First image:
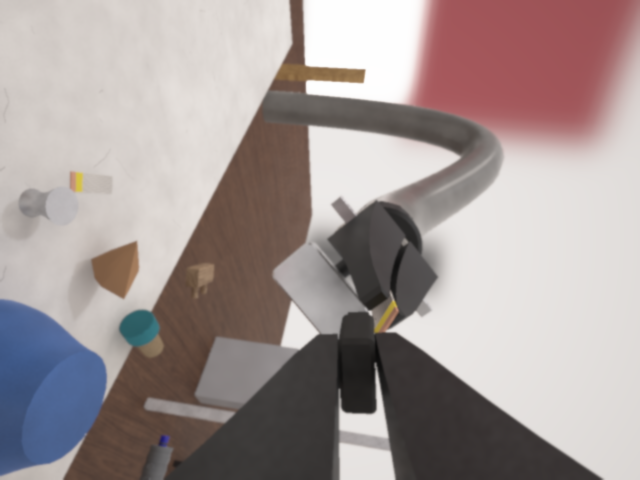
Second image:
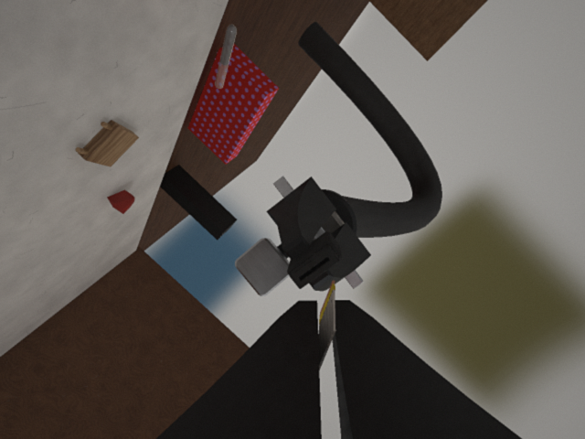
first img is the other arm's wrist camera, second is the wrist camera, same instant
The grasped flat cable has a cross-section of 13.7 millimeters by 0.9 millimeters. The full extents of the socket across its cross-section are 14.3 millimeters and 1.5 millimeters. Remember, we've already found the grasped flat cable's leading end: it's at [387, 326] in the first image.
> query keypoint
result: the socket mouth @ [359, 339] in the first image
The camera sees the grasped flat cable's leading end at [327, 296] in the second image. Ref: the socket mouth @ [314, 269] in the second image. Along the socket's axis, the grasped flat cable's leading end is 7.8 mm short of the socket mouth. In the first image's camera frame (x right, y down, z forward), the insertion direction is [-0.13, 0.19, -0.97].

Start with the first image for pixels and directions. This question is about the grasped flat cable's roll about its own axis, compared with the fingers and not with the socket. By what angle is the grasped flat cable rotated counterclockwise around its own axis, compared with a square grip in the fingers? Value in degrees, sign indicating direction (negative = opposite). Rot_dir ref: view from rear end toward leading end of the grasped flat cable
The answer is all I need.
-22
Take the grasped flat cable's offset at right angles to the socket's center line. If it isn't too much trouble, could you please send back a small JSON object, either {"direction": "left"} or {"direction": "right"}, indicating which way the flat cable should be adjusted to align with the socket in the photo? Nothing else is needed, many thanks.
{"direction": "left"}
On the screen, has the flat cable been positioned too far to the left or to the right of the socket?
It has been positioned too far to the right.
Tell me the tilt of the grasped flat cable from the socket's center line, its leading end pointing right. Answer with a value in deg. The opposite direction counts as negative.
4
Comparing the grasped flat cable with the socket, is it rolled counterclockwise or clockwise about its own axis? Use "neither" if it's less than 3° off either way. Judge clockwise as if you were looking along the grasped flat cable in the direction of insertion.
counterclockwise
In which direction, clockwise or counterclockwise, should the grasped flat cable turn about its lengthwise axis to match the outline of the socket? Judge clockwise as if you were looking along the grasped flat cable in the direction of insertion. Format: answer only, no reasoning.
clockwise
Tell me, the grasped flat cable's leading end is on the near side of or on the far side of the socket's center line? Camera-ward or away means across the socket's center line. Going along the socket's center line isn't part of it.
near side
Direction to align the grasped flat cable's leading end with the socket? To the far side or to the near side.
far side
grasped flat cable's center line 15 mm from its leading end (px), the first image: [383, 310]
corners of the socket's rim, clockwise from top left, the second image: [298, 277], [327, 257], [329, 260], [301, 280]
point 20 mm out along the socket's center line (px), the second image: [313, 288]
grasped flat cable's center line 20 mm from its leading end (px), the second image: [326, 319]
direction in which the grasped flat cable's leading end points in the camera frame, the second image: [0.12, -0.13, 0.98]
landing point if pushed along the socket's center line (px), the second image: [326, 288]
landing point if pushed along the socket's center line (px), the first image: [388, 336]
